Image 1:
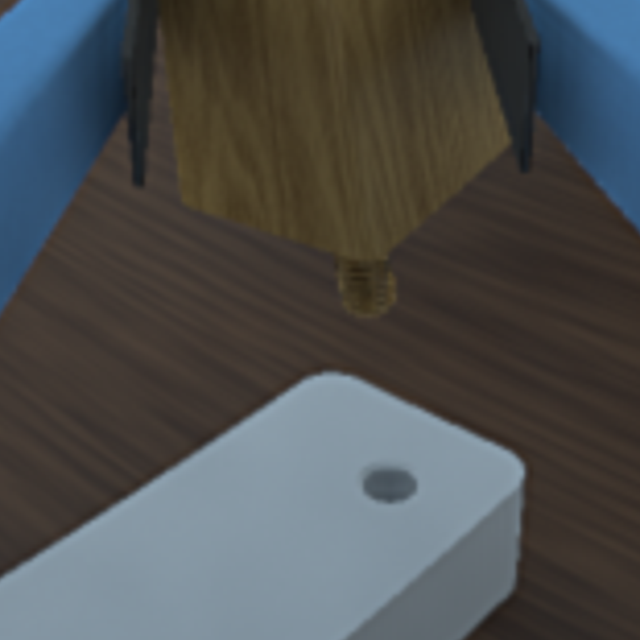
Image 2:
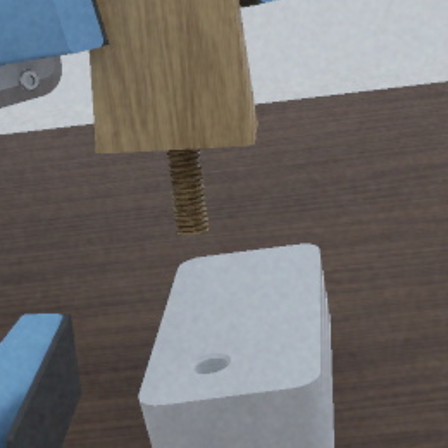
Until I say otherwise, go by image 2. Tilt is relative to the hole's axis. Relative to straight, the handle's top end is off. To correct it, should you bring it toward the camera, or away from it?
toward
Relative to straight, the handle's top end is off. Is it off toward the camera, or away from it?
away
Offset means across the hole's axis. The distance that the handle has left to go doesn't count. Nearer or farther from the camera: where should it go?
nearer
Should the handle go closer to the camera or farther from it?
Closer
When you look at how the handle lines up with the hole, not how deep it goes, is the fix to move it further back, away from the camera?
No
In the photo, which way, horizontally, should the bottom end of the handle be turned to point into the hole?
Right
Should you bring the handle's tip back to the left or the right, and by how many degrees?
The right, 6°
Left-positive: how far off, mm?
-2 mm
